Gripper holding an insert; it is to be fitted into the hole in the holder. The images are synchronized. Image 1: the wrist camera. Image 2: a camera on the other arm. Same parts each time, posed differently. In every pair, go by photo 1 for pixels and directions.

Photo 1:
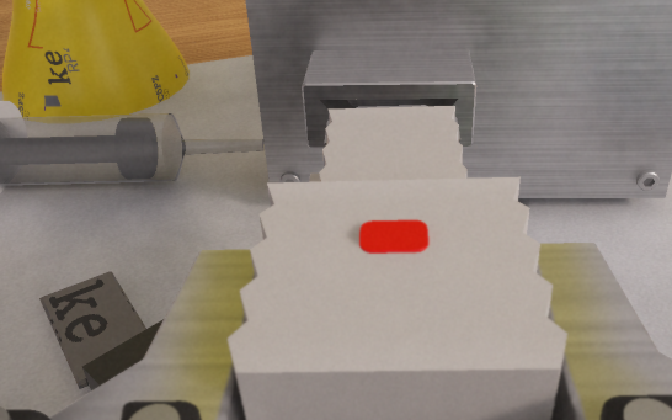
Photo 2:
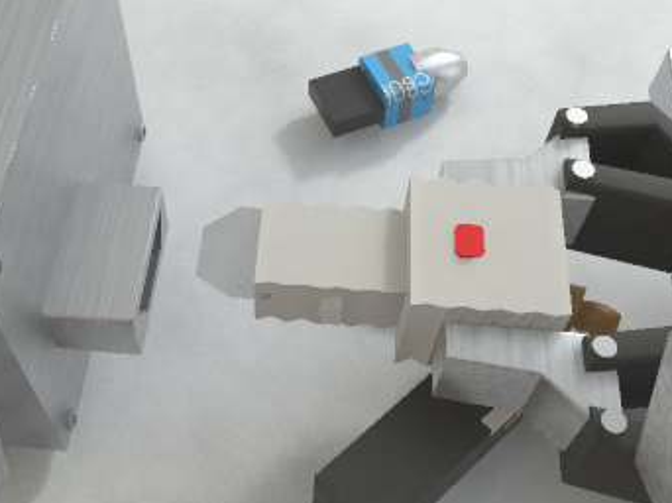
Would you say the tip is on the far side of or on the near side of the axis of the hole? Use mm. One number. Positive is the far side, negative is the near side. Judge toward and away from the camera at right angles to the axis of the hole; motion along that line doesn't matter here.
-6.2
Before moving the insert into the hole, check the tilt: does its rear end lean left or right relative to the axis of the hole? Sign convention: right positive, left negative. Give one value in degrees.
1.4
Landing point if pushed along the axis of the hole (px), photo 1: (392, 88)
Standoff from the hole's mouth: 10.9 mm

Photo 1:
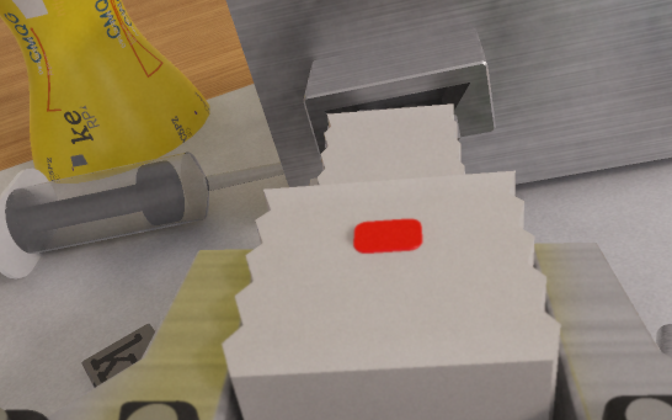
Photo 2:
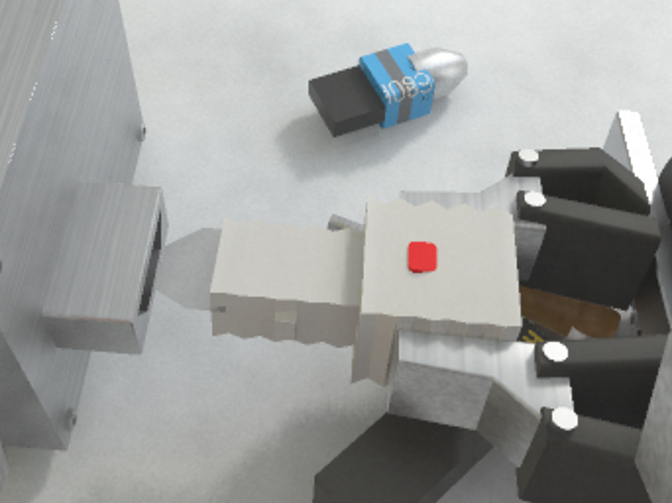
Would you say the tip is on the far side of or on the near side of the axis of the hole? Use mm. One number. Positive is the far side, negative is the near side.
-1.3
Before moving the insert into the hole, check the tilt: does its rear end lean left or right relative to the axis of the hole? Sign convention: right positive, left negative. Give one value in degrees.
0.1
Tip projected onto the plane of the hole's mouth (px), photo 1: (392, 109)
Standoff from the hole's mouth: 2.3 mm
